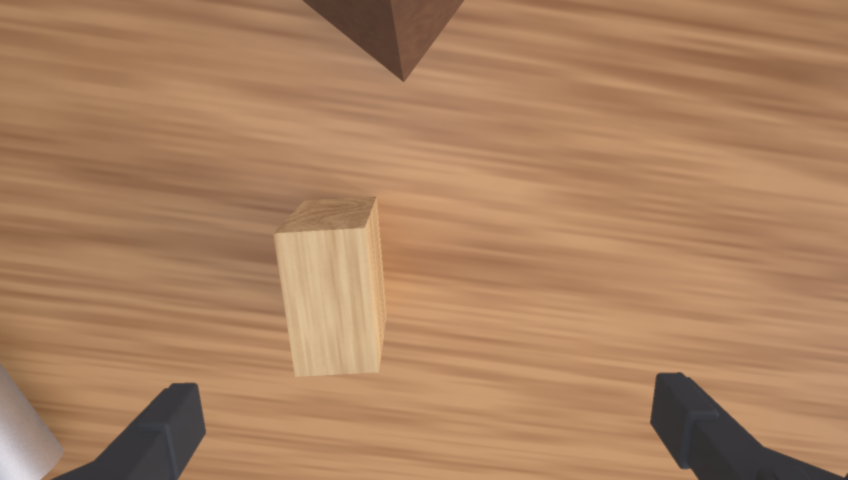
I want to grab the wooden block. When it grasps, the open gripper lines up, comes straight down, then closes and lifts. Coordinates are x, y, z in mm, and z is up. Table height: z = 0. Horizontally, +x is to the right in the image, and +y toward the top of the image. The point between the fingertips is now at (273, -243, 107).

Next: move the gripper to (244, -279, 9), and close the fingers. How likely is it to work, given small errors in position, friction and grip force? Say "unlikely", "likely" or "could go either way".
could go either way

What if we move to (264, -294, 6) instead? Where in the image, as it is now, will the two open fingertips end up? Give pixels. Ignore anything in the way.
(291, 368) and (515, 363)
